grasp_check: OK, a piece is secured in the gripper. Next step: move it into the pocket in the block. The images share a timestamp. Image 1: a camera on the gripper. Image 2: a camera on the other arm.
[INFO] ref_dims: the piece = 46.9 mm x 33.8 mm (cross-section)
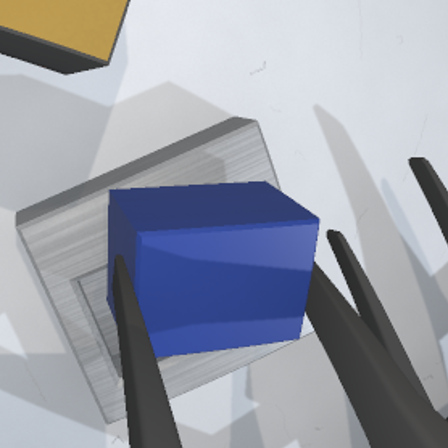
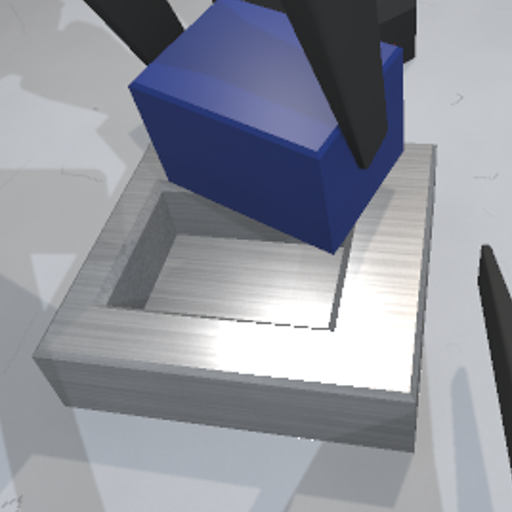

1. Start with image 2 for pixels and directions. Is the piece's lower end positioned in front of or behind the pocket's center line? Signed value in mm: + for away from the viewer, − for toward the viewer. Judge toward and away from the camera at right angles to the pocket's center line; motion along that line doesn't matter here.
15
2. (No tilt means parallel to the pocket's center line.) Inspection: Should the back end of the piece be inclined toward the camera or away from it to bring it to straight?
The back end should be inclined 7.4° away from the camera.
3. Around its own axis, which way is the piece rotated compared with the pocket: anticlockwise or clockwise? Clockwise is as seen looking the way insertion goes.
Clockwise
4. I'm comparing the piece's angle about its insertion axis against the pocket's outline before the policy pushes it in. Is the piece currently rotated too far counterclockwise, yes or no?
No.
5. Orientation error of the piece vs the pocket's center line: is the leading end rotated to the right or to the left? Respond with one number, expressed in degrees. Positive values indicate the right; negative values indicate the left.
2.7
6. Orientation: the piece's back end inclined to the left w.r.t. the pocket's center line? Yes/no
Yes
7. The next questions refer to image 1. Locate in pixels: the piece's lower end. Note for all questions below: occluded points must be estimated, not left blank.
(186, 240)
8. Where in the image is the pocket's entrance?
(174, 302)
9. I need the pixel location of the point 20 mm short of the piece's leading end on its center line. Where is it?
(210, 269)
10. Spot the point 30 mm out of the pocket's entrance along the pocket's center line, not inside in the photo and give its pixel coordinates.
(201, 343)
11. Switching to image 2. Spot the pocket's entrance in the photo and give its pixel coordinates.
(234, 246)
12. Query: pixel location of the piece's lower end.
(286, 168)
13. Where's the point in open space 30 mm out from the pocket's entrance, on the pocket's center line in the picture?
(209, 146)
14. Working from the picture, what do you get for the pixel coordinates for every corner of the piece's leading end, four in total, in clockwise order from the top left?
(248, 100), (398, 154), (332, 252), (175, 182)
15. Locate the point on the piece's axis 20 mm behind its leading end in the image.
(273, 109)
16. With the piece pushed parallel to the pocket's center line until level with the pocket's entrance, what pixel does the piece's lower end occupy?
(289, 189)
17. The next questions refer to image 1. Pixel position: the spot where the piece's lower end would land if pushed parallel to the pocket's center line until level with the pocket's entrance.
(180, 234)
